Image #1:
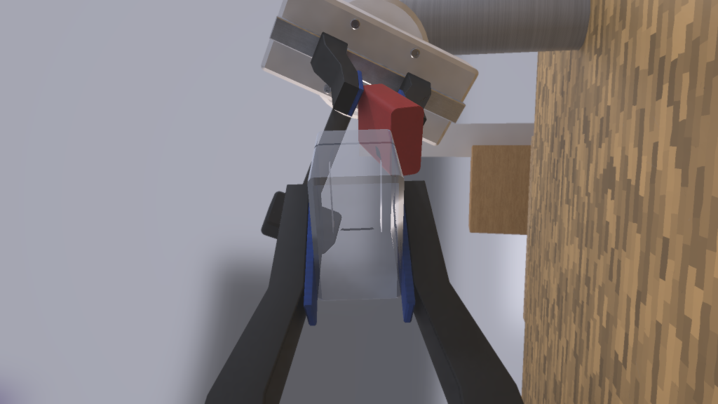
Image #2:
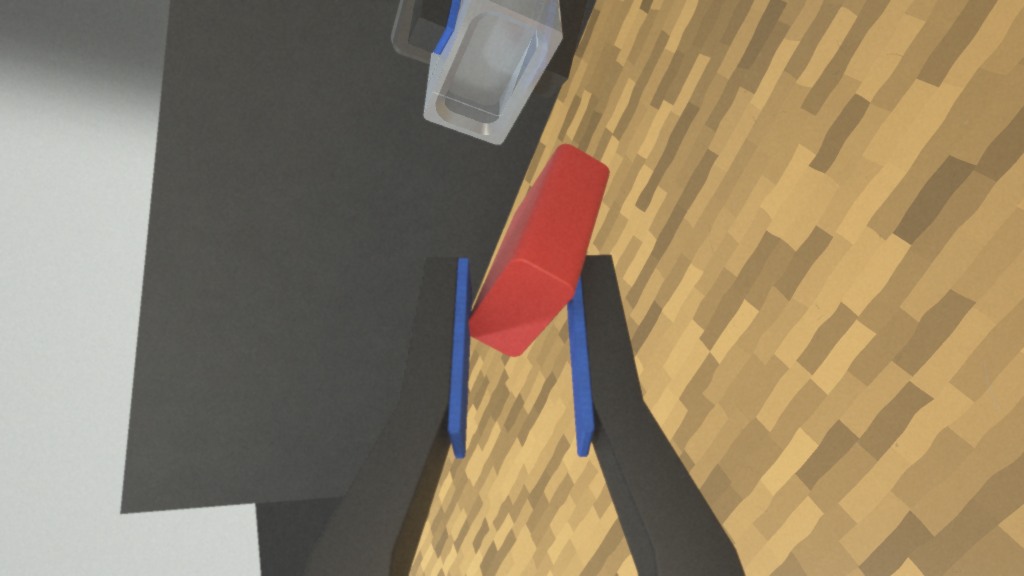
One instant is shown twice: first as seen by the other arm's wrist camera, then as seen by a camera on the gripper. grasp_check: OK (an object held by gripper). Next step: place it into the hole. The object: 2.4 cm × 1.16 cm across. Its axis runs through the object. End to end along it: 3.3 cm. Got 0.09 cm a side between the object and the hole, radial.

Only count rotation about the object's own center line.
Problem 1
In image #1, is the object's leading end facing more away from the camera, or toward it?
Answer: Toward
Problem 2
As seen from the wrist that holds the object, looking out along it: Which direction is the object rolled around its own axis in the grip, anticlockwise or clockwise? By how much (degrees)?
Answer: 26.1 degrees clockwise
